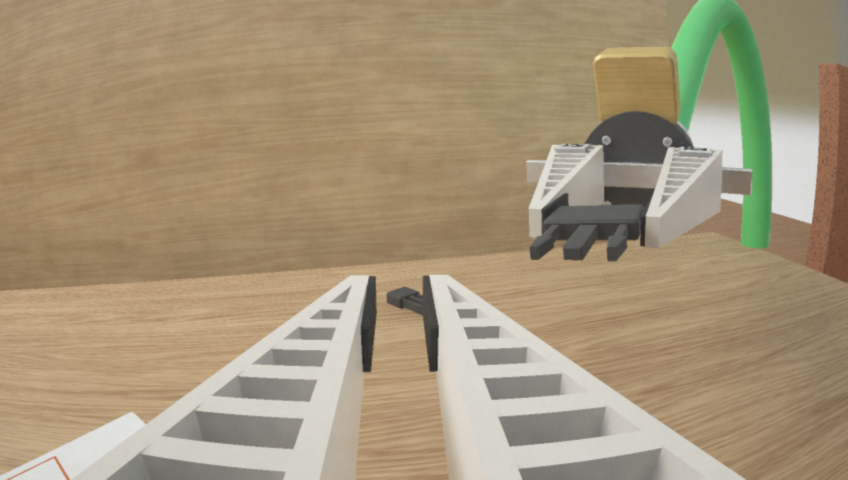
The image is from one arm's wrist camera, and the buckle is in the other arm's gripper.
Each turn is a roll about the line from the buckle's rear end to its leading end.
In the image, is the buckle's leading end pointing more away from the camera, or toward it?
toward

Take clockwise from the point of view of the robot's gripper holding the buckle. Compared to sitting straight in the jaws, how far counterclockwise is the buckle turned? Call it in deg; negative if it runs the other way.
-4

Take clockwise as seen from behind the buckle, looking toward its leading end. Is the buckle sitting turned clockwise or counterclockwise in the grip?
clockwise

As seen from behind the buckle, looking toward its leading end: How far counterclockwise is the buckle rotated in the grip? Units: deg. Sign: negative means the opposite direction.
-4

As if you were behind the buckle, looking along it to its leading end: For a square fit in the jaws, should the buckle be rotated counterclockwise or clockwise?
counterclockwise
